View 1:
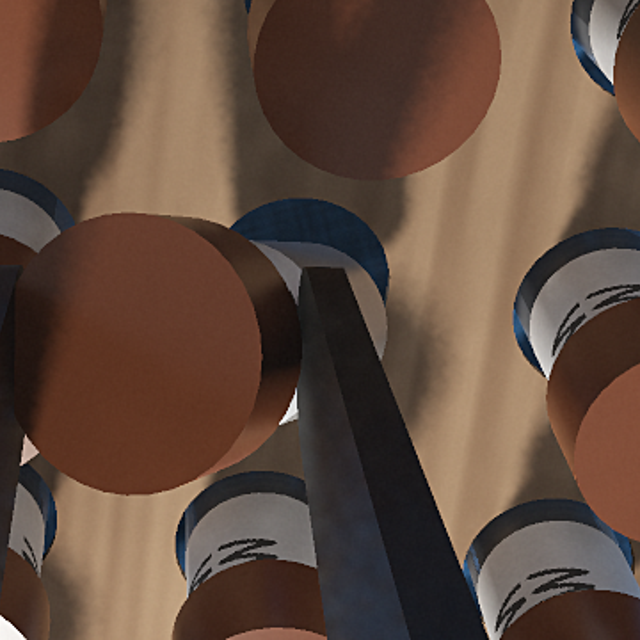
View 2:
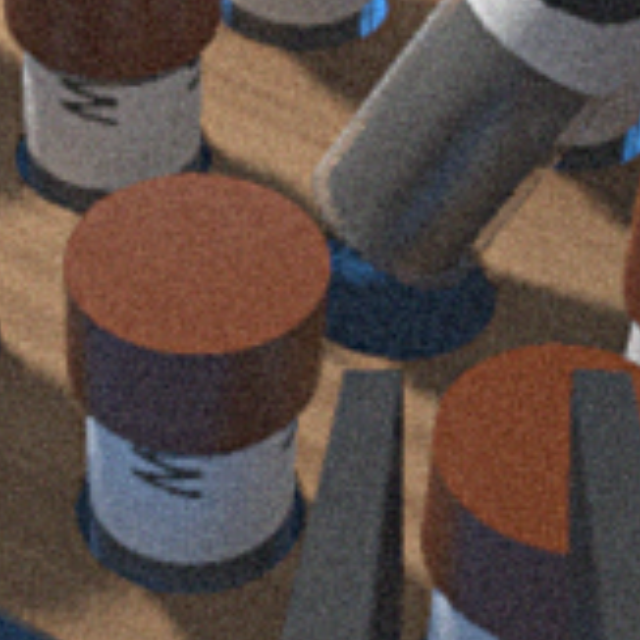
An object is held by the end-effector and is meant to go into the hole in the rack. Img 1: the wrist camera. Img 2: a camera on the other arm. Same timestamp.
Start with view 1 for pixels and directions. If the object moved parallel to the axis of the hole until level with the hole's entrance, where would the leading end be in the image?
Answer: (301,295)

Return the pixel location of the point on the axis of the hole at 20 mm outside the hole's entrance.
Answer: (310,350)

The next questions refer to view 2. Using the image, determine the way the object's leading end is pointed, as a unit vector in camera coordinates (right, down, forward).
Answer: [-0.56, 0.72, 0.41]

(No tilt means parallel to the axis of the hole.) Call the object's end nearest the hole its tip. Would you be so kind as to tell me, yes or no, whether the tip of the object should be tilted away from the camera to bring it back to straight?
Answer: Yes

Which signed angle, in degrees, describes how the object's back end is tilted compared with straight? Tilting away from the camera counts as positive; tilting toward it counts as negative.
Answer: +11°

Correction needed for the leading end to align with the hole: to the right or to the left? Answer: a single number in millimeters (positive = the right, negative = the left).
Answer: 2.0

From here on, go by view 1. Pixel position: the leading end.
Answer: (306,325)

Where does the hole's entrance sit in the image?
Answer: (298,282)

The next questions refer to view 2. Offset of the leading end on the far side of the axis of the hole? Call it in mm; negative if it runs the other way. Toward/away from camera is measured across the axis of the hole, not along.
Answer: 0.3

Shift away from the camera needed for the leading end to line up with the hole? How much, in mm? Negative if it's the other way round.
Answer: -0.3

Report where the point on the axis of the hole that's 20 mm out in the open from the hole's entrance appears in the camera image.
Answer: (408,161)

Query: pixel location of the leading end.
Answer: (384,228)

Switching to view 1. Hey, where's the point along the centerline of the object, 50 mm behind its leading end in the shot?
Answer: (179,344)

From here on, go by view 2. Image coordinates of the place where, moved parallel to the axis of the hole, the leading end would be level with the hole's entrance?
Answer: (379,284)

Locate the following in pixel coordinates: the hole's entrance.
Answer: (395,287)

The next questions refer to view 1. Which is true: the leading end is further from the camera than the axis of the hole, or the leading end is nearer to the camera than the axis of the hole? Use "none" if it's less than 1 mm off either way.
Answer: Further

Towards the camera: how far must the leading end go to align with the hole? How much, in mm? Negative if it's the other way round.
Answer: 2.0

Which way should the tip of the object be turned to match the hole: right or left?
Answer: Left

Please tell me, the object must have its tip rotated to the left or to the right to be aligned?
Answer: To the left.

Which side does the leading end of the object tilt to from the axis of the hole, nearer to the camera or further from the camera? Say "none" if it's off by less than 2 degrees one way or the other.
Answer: Further

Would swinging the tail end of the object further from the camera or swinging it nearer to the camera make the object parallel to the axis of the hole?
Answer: Further
